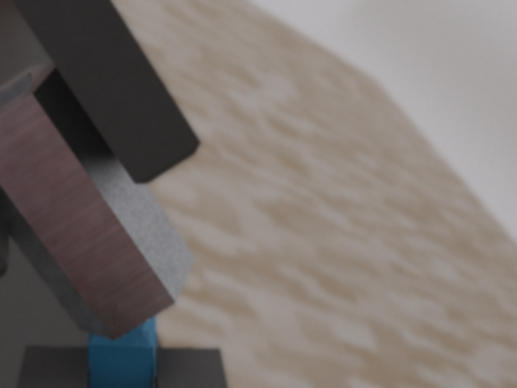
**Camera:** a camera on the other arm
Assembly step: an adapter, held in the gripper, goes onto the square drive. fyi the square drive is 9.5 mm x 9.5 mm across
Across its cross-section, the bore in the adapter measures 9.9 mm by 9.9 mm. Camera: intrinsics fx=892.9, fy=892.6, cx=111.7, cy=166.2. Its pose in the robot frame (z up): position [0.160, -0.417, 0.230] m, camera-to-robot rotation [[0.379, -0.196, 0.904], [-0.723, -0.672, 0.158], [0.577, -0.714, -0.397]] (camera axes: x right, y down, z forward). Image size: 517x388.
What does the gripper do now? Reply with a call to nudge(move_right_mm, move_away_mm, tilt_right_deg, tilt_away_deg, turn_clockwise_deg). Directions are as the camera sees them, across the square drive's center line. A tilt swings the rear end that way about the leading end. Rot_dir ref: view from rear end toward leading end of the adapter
nudge(-2.2, 2.1, 32, -2, 13)
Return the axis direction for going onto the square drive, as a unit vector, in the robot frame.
[0.18, -0.56, -0.81]
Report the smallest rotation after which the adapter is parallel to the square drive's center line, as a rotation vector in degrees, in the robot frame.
[30, 11, -1]
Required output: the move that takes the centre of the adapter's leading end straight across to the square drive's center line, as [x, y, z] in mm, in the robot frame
[1.1, 2.4, -1.4]
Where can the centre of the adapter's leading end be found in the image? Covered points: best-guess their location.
[138, 295]
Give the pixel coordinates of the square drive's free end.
[122, 318]
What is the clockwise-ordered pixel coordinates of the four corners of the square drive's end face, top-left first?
[99, 302], [150, 304], [147, 334], [93, 331]
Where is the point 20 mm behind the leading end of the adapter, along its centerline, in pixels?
[60, 185]
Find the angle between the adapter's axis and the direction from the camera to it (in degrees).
65 deg
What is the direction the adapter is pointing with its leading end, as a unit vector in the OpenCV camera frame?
[0.53, 0.79, 0.30]
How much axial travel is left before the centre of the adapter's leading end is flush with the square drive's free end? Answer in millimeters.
5.2 mm
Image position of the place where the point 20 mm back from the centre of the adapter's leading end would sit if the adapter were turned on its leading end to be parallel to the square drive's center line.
[138, 167]
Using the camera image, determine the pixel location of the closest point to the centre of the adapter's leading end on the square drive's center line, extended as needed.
[122, 287]
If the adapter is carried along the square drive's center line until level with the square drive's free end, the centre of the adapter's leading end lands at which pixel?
[137, 326]
